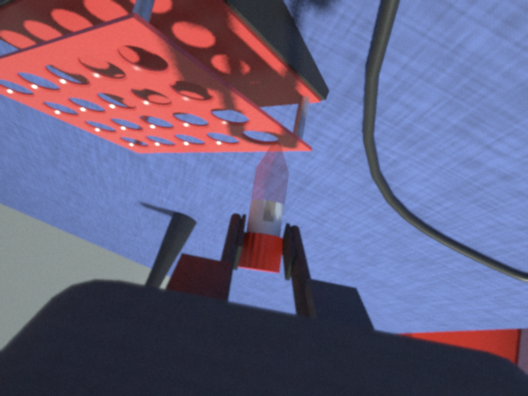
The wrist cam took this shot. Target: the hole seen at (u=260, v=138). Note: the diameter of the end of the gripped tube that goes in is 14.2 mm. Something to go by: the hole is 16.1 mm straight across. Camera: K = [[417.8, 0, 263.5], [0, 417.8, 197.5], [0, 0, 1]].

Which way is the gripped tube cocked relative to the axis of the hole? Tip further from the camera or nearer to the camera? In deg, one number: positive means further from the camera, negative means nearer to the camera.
0.6

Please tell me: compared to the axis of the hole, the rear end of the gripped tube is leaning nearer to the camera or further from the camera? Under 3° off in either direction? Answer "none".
none

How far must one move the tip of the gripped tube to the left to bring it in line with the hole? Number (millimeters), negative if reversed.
7.5

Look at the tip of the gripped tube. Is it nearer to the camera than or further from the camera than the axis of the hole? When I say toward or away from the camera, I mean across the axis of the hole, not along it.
Nearer

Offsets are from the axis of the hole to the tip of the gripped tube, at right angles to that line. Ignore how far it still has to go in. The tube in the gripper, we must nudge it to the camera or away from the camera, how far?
Away from the camera, 6.5 mm.

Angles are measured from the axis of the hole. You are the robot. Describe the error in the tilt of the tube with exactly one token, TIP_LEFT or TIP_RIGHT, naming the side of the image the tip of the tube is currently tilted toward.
TIP_LEFT
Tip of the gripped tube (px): (276, 143)
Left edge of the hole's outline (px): (242, 134)
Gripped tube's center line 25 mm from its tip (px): (268, 199)
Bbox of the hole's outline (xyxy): [242, 131, 277, 144]
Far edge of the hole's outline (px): (259, 143)
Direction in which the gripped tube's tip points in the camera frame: [0.14, -0.97, 0.19]
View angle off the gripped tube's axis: 71.6°
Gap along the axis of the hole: 2.9 mm
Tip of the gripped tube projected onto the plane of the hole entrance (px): (277, 137)
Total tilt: 2.8°
